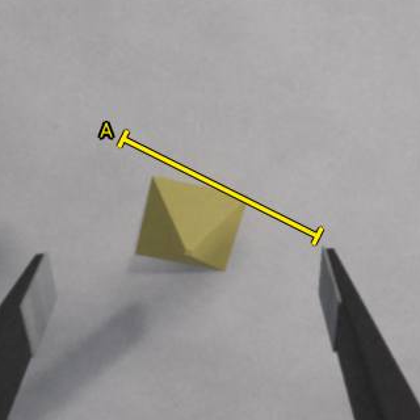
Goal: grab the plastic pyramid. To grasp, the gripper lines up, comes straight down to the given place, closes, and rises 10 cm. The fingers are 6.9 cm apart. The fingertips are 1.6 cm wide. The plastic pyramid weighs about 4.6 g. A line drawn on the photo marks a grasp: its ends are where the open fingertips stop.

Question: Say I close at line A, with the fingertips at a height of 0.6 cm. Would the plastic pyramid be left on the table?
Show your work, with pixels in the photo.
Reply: Open fingertips: [123, 138] and [317, 236]
Way in: clear.
Between the pads: nothing. They close 0.1 cm short of it.
Answer: Yes
